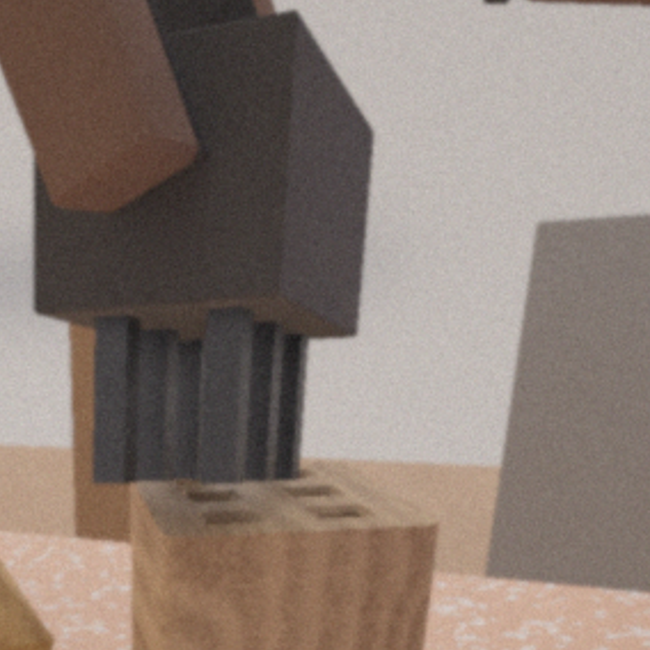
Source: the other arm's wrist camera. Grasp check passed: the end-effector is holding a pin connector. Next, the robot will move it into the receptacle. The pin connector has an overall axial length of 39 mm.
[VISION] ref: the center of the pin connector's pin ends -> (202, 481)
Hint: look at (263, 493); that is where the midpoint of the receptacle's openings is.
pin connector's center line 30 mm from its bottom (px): (216, 190)
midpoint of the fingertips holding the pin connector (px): (224, 198)
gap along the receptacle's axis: 2.6 mm
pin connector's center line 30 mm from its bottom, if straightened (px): (210, 182)
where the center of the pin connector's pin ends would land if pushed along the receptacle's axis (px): (202, 504)
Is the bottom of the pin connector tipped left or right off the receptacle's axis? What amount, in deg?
left, 1°
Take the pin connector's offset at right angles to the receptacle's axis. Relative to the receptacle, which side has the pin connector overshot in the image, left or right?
Left
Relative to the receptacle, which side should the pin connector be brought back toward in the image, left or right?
Right
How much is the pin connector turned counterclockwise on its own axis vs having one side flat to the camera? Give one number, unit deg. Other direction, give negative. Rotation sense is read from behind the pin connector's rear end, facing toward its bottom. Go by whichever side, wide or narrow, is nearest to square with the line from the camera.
-18
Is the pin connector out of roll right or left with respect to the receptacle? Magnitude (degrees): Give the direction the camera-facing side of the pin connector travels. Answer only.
left, 27°
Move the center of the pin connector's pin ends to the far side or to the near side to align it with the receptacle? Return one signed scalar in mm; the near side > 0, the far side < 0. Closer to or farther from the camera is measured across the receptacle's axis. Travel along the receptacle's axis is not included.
-5.7
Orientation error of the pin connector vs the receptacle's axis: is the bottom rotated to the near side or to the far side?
near side
